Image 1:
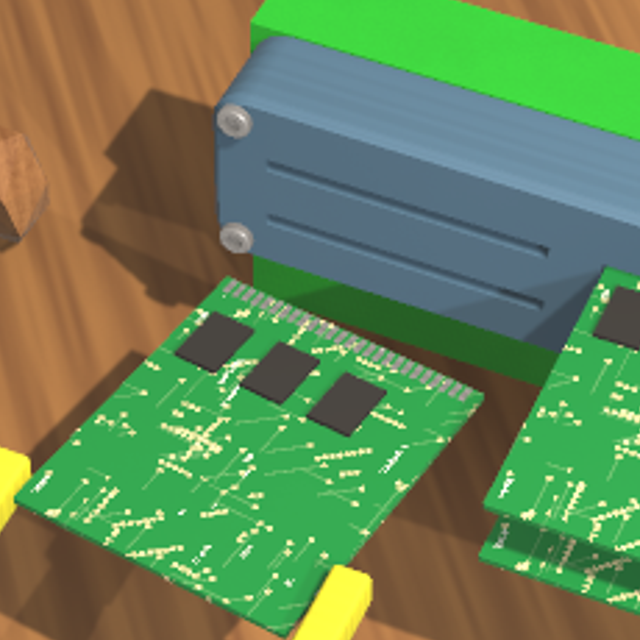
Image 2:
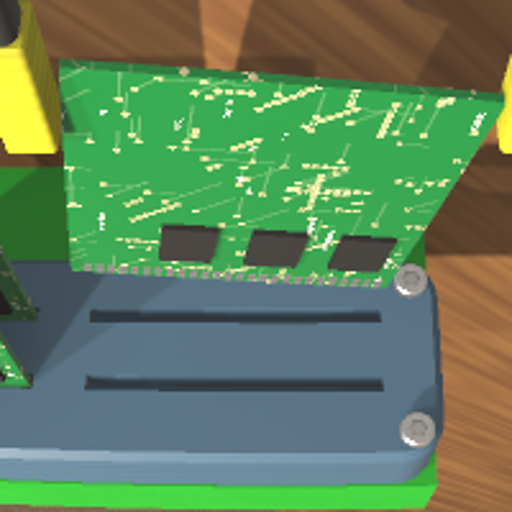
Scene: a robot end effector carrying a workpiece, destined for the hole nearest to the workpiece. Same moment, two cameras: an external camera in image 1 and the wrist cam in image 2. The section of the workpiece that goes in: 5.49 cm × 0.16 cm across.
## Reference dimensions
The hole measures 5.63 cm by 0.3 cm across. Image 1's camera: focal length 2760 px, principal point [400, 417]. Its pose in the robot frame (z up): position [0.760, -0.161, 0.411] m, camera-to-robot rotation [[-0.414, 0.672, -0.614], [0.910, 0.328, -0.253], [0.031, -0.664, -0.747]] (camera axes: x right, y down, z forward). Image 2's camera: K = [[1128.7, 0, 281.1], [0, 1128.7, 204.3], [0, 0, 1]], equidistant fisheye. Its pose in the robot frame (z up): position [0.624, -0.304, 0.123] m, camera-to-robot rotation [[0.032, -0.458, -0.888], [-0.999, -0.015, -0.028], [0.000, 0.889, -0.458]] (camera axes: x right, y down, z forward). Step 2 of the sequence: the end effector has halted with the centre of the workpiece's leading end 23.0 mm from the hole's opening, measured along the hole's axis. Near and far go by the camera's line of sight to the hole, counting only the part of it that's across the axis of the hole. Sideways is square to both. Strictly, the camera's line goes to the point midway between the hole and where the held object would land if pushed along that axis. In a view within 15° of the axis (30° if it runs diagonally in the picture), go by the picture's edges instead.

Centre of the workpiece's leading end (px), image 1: [354, 336]
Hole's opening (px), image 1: [403, 261]
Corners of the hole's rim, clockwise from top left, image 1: [266, 212], [543, 300], [542, 312], [266, 224]
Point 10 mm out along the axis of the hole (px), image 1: [382, 296]
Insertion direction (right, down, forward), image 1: [0.38, -0.68, 0.62]
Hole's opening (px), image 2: [234, 315]
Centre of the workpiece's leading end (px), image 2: [230, 276]
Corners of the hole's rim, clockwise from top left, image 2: [90, 307], [380, 308], [381, 322], [89, 322]
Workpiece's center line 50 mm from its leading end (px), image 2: [270, 142]
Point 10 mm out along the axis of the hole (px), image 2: [232, 295]
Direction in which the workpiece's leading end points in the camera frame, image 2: [-0.15, 0.41, 0.90]
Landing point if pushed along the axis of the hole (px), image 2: [235, 324]
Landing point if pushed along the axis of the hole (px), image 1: [402, 254]
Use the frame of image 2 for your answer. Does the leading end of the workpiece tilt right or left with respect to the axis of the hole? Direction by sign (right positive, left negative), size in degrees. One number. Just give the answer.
-8
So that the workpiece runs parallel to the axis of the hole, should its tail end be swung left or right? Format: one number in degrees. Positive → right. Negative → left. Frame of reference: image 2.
-8
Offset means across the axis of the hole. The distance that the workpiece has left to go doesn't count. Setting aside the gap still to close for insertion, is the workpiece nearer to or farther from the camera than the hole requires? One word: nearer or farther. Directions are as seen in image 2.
nearer
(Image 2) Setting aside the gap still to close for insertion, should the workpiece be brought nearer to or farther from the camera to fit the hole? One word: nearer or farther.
farther
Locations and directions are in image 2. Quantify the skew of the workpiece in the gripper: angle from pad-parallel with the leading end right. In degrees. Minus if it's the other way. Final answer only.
-8
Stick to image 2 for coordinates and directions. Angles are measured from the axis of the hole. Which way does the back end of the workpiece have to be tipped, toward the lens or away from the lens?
Away from the lens
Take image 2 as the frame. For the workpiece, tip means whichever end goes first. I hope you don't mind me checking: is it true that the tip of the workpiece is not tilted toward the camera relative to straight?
Yes
